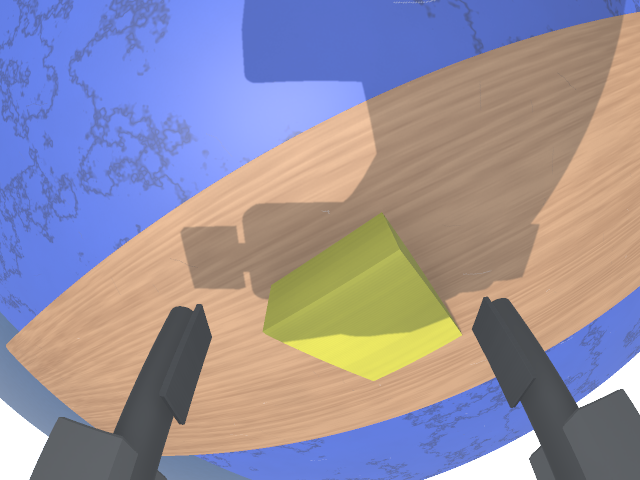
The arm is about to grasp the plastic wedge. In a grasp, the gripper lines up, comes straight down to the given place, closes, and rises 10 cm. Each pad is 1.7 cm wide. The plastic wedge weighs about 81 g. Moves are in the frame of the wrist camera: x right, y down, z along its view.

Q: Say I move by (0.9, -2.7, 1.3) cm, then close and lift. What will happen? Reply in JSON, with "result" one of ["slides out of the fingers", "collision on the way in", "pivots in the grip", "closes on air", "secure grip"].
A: {"result": "slides out of the fingers"}
